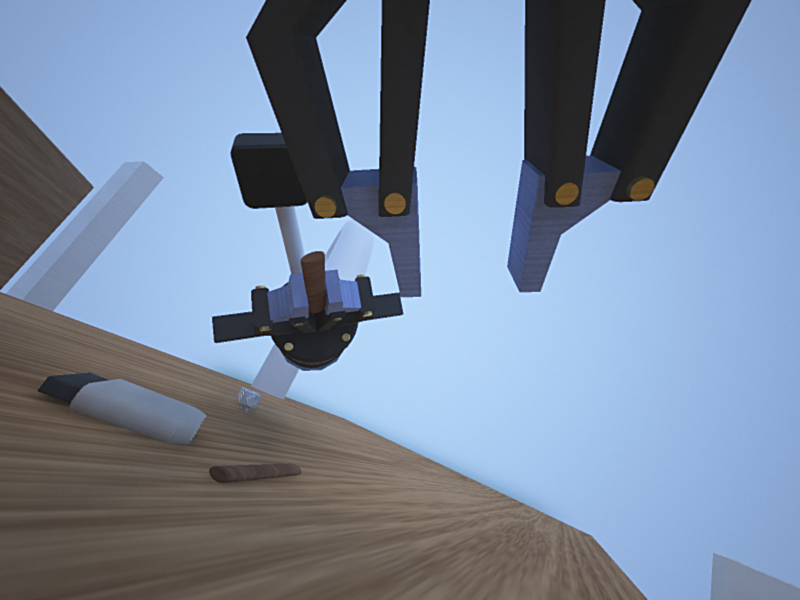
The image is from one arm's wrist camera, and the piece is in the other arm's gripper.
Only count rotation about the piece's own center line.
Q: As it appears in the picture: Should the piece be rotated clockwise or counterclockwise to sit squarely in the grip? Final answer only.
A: Clockwise
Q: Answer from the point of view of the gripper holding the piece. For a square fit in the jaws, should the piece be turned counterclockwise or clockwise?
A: Counterclockwise
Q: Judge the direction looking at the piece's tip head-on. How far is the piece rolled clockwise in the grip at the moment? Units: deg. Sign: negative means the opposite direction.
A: -17
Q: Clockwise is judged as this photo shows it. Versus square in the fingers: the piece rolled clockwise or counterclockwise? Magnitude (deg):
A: Counterclockwise, 17°
